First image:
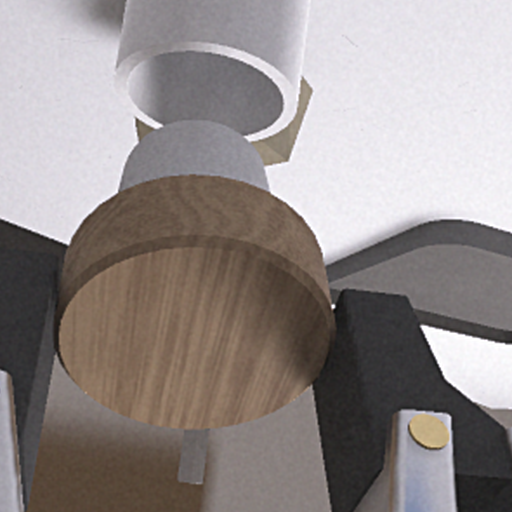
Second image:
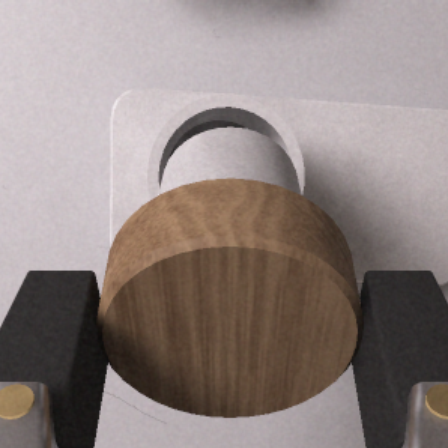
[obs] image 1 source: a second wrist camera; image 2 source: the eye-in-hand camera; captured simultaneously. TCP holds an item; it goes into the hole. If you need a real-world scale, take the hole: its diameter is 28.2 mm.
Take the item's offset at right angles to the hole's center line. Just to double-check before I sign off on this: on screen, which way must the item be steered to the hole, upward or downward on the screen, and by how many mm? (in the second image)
Upward, 1.6 mm

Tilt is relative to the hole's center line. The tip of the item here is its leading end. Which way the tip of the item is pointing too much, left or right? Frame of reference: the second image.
It points too much to the right.

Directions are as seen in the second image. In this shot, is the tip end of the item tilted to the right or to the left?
It's tilted to the right.

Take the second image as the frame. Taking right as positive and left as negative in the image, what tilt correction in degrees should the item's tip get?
-2.5°

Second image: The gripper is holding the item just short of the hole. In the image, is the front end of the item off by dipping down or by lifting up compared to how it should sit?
up

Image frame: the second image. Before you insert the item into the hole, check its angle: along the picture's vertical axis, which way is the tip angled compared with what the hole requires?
Up
